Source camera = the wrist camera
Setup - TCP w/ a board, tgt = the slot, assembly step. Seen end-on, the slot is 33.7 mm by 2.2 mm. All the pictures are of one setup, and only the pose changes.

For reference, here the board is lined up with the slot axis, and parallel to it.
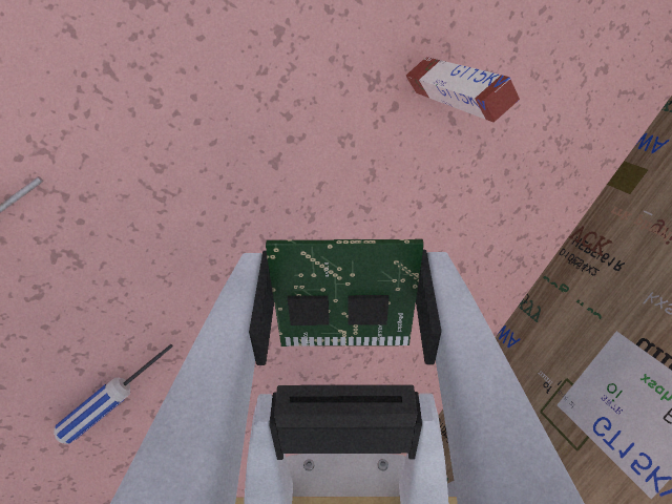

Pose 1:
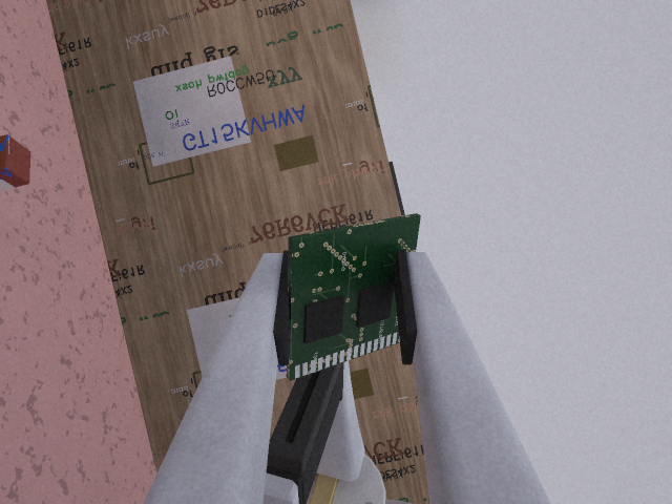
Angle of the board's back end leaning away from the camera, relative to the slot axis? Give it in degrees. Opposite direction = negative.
11
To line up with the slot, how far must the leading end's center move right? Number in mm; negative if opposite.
-10.7
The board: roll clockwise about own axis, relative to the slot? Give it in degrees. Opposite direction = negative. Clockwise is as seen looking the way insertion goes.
43
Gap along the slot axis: 24.8 mm

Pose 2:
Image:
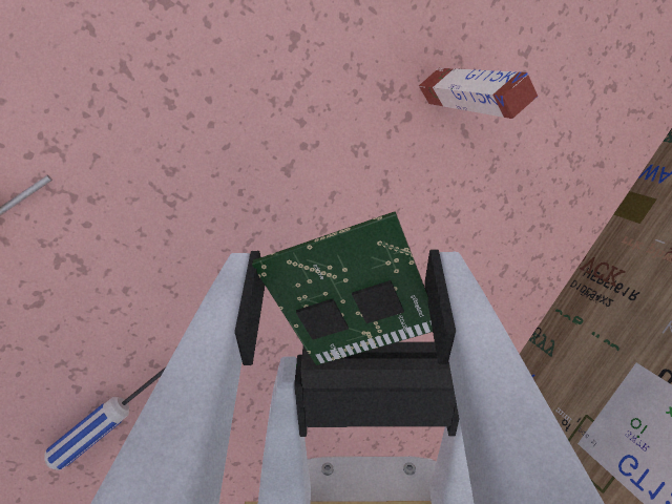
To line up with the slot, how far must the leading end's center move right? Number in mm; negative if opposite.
1.1
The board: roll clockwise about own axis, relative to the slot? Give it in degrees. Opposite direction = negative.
-1
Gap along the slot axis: 6.9 mm

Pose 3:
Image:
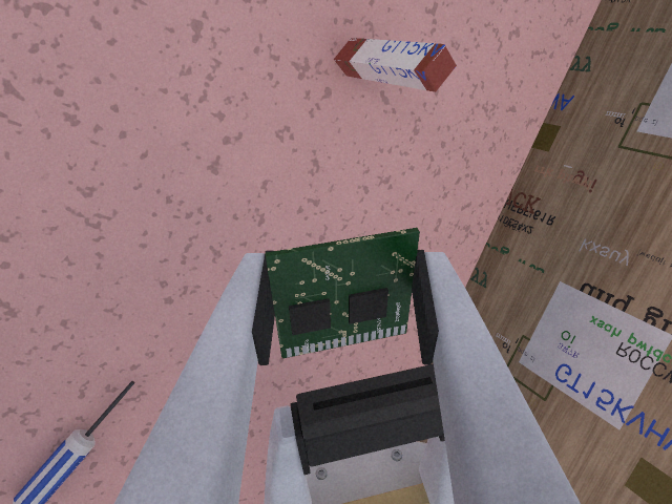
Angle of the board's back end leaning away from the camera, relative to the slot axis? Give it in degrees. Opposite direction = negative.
0
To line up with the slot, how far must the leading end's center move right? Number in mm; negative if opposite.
7.3
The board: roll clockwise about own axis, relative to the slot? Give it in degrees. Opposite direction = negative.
-1
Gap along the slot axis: 16.3 mm

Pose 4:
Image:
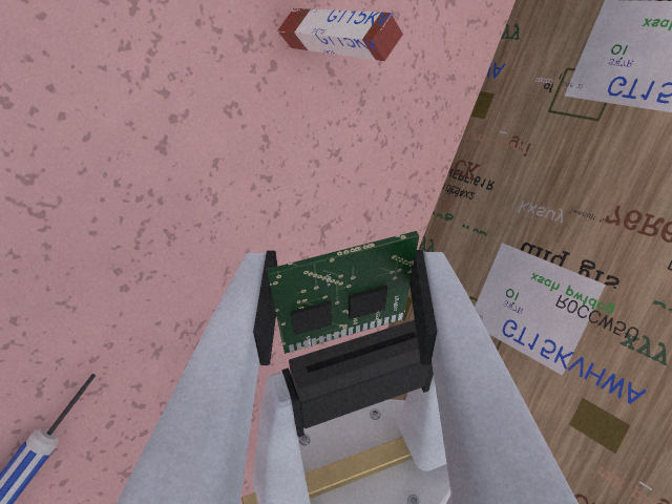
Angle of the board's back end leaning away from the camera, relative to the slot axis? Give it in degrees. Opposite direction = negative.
-6
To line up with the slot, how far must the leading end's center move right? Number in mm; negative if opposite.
5.2
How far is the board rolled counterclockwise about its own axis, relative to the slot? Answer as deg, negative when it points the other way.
-2
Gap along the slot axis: 12.3 mm

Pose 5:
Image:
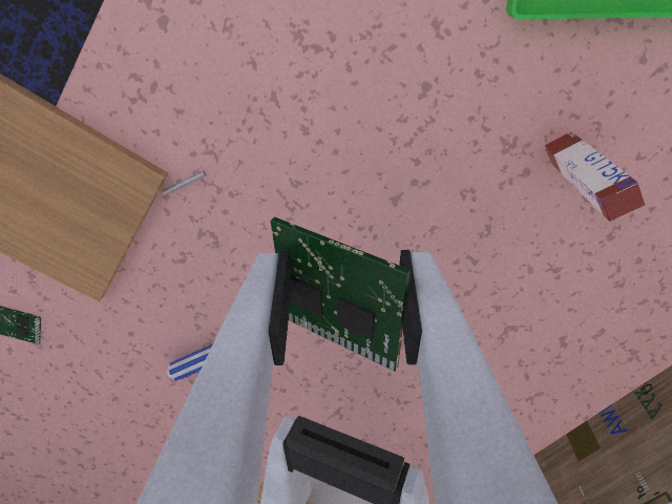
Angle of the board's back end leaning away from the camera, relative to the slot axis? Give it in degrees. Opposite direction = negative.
-1
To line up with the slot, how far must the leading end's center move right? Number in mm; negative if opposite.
0.9
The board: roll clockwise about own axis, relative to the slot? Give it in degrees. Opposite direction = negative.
7
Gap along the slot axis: 65.1 mm
